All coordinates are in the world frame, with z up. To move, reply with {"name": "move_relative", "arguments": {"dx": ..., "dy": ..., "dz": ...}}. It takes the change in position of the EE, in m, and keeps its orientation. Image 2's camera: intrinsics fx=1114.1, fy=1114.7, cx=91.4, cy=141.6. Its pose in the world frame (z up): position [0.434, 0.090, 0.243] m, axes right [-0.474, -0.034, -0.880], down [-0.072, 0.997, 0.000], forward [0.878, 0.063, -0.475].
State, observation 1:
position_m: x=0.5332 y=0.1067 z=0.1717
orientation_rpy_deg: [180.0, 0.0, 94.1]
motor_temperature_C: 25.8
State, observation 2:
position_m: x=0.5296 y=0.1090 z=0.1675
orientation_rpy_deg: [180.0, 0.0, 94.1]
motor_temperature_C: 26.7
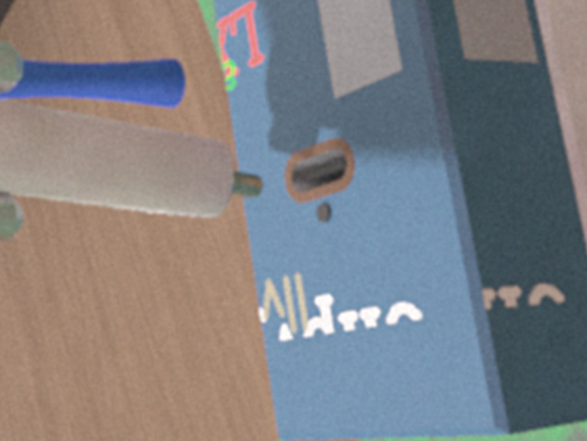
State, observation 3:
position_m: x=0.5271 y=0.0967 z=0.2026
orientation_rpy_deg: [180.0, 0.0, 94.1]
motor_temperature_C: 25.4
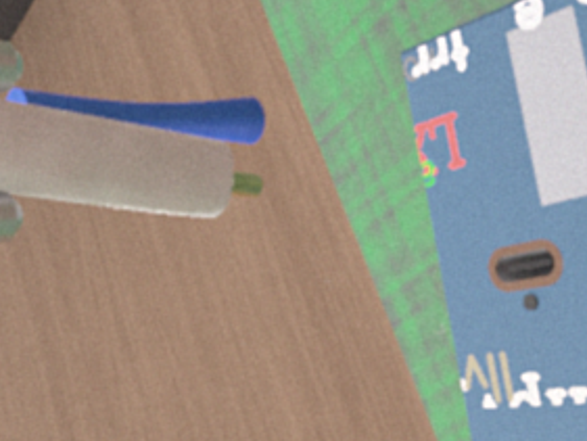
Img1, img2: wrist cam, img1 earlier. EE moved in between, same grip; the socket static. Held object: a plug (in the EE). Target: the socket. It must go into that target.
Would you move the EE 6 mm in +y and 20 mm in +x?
{"name": "move_relative", "arguments": {"dx": 0.0200, "dy": 0.0060, "dz": 0.0000}}

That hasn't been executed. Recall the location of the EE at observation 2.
x=0.5296 y=0.1090 z=0.1675
